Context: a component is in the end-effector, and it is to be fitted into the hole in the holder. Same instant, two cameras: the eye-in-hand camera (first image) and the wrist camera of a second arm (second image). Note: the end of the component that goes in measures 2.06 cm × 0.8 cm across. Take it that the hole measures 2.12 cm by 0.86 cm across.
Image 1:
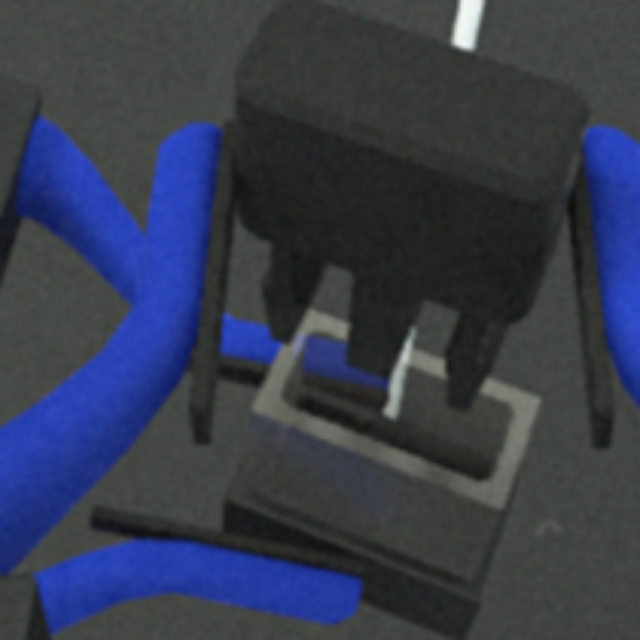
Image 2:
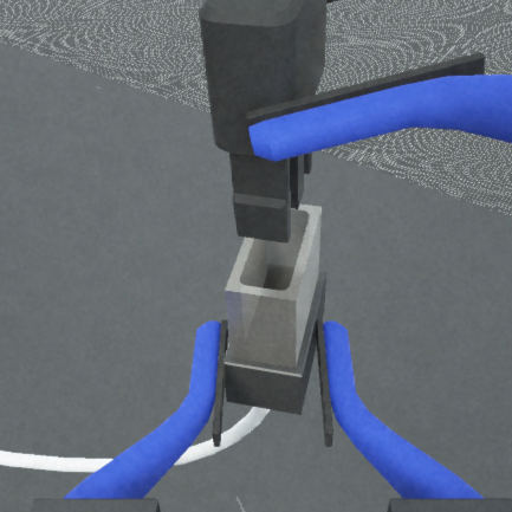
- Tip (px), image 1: x=384, y=338
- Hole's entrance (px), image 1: x=398, y=404
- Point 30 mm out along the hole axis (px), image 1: x=441, y=235
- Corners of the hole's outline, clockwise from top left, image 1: x=310, y=326, x=518, y=407, x=490, y=486, x=275, y=401
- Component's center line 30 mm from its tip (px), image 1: x=407, y=134
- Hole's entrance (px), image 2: x=276, y=245
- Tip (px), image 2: x=276, y=199
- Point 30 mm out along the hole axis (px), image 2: x=273, y=89
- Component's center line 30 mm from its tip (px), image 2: x=269, y=15
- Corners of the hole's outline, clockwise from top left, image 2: x=266, y=205, x=310, y=211, x=288, y=291, x=237, y=284
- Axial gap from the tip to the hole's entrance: 12.3 mm
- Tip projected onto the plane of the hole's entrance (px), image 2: x=277, y=255
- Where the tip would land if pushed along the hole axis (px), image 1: x=370, y=401
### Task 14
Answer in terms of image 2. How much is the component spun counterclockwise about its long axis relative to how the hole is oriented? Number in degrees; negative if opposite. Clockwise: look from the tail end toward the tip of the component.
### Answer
-1
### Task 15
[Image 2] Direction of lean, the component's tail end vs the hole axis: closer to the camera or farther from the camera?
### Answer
Closer
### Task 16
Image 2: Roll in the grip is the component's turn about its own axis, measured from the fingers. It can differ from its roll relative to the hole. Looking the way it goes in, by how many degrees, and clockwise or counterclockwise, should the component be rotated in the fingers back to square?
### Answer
It should be rotated 21° counterclockwise back to square.
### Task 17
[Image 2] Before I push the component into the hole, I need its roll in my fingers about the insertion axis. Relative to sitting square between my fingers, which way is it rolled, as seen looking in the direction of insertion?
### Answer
Clockwise
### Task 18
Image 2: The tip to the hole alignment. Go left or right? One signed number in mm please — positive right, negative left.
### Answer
-0.2
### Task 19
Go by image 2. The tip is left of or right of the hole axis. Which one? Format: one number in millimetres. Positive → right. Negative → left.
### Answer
0.2
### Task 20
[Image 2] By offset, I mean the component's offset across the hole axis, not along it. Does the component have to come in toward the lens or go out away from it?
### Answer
out
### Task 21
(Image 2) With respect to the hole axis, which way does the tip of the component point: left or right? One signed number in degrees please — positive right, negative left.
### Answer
1
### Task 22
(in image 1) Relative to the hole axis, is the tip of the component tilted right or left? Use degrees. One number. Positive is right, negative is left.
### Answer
3
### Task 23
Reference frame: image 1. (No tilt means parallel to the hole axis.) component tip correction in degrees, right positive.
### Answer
-3
